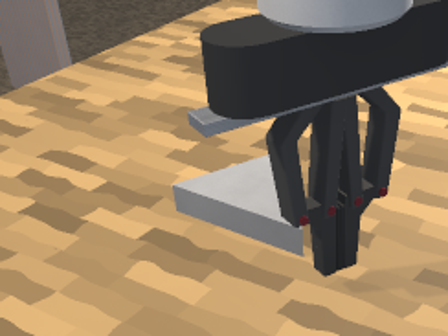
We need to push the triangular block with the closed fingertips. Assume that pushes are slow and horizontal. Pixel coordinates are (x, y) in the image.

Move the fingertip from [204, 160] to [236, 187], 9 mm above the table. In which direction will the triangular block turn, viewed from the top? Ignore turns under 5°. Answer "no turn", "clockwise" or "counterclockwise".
no turn
